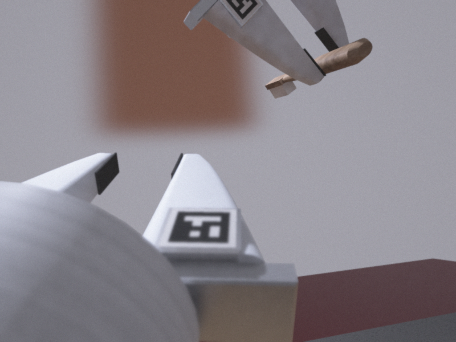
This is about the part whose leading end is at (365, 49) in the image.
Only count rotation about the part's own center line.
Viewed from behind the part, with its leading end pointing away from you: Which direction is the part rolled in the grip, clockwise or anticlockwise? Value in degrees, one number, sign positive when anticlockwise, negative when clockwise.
10
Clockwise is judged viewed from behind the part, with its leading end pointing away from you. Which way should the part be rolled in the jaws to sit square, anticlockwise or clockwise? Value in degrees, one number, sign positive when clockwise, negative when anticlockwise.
10
